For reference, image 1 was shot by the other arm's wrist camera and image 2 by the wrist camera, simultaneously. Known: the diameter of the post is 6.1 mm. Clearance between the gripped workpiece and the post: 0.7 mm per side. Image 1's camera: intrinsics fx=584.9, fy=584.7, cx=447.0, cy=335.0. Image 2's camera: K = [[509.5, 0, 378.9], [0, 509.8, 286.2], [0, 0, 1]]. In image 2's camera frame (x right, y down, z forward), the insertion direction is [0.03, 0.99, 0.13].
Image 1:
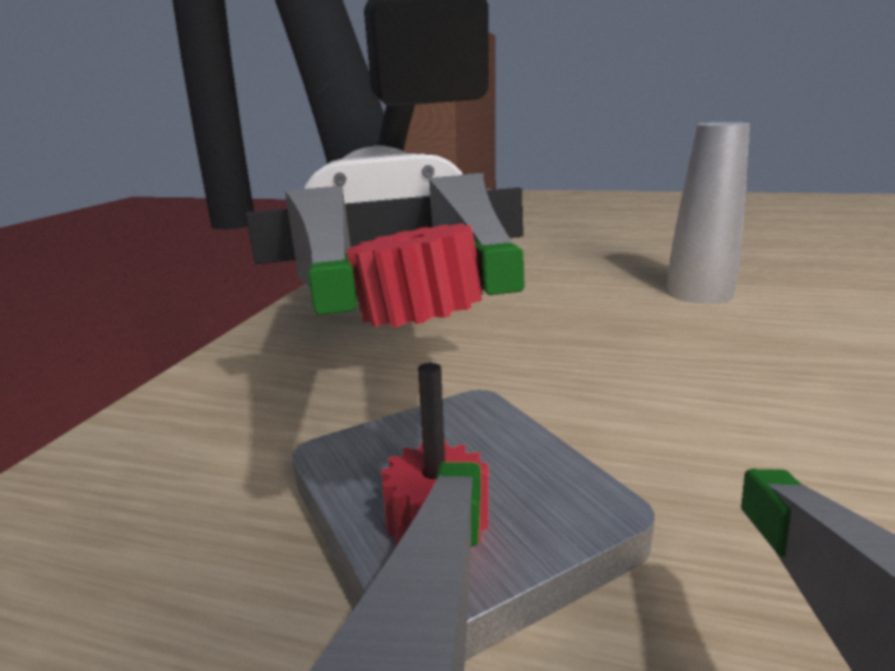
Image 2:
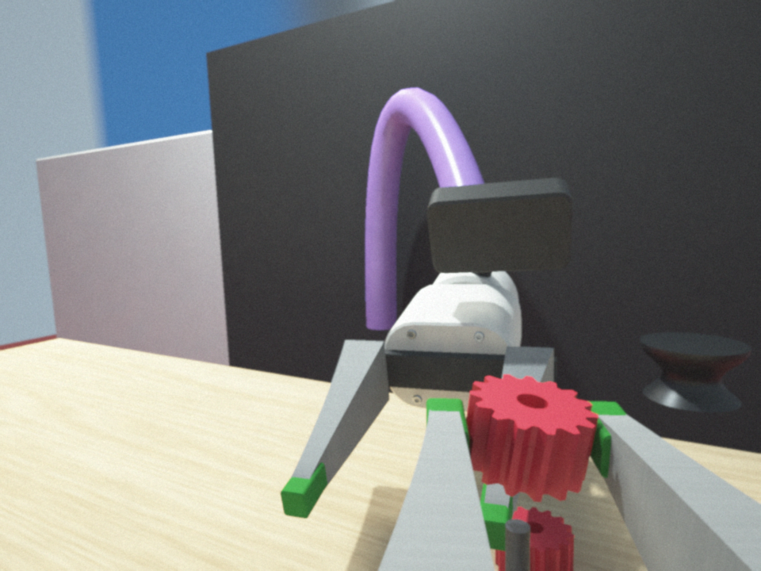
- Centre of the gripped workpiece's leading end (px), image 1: x=422, y=306
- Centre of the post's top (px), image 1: x=429, y=367
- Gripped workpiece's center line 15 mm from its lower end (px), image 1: x=410, y=245
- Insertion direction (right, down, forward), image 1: [0.04, 0.92, 0.39]
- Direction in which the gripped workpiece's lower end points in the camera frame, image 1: [0.18, 0.94, 0.30]
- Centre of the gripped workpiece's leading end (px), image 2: x=521, y=462
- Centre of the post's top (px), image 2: x=517, y=526
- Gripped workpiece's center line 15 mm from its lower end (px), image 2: x=531, y=407
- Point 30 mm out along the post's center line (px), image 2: x=518, y=411
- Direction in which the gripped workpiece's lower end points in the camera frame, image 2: [-0.09, 0.96, 0.26]
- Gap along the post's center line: 16.7 mm
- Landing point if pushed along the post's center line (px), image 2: x=520, y=524
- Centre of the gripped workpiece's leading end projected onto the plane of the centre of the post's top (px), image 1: x=426, y=368

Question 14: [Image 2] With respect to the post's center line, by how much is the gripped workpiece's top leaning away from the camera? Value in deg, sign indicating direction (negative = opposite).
-5

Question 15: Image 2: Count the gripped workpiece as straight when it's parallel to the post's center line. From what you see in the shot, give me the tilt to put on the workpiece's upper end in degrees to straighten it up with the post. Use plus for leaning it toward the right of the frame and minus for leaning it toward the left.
-9°

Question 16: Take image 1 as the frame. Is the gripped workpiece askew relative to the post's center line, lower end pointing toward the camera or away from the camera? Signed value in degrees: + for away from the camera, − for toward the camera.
-6
